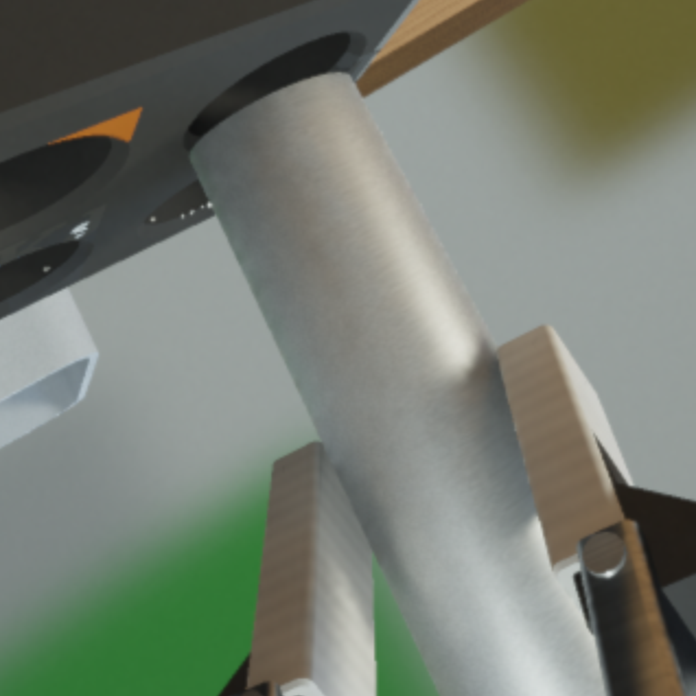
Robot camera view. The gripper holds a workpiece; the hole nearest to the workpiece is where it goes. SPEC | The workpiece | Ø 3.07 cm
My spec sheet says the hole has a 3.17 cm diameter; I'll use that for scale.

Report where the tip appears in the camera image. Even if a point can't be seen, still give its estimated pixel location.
[271, 119]

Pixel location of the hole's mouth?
[276, 94]

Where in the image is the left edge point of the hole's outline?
[196, 143]

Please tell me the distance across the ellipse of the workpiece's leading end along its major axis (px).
180 px

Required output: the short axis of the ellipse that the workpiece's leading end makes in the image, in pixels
42 px

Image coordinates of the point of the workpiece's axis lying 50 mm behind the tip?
[414, 401]

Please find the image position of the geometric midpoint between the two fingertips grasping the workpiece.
[431, 431]

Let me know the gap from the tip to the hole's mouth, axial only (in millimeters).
2.5 mm

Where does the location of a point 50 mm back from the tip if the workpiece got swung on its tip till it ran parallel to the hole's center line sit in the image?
[433, 390]

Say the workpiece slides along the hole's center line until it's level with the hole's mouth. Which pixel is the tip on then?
[264, 107]

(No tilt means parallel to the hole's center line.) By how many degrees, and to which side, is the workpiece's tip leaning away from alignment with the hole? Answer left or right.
4 degrees, right

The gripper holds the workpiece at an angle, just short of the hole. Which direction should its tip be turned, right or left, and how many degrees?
Left, 4 degrees

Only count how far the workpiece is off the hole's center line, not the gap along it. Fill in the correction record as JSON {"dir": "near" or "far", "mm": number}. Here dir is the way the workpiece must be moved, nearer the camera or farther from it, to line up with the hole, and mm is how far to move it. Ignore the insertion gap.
{"dir": "near", "mm": 3.1}

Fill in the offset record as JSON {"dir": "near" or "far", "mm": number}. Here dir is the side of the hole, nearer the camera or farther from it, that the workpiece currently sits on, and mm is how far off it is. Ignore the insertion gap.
{"dir": "far", "mm": 3.1}
